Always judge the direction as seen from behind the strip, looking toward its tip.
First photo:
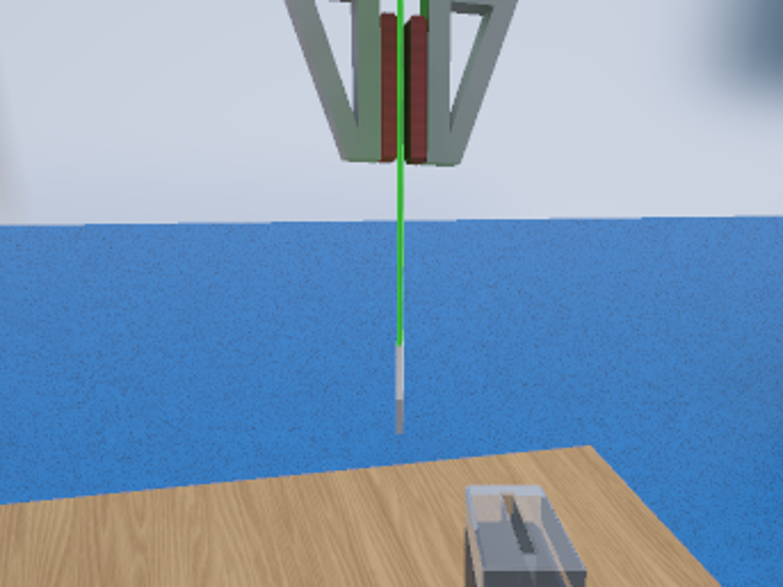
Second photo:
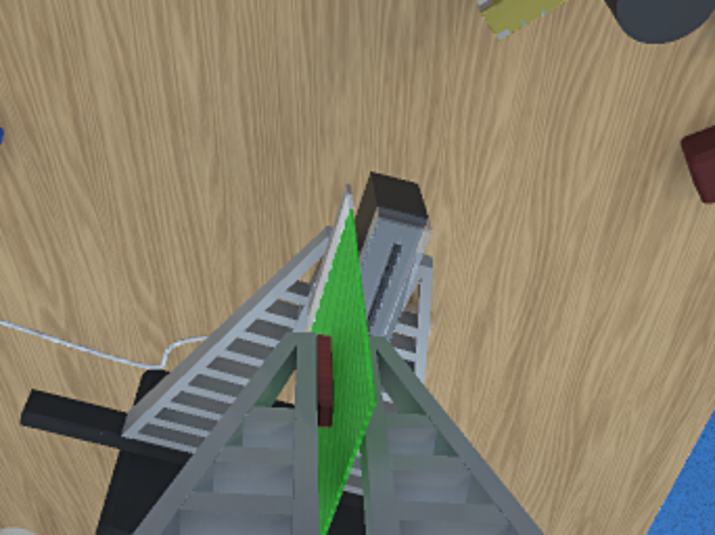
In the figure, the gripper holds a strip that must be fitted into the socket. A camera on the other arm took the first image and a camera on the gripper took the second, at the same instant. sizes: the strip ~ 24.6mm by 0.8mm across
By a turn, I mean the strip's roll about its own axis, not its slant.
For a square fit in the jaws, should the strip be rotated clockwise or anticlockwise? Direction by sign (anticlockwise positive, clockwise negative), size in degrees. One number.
12

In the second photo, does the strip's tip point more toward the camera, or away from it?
away
